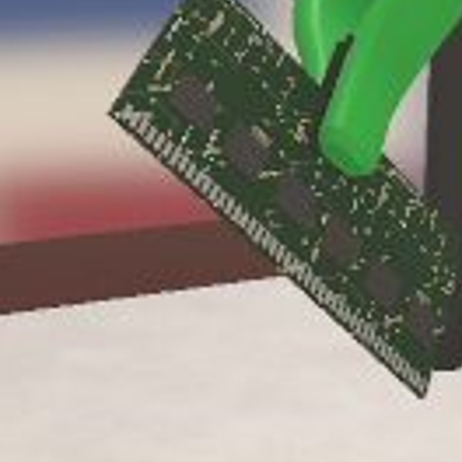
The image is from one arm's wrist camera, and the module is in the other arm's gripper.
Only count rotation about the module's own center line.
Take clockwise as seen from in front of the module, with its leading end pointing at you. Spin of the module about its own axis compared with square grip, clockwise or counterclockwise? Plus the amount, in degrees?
2.8° clockwise
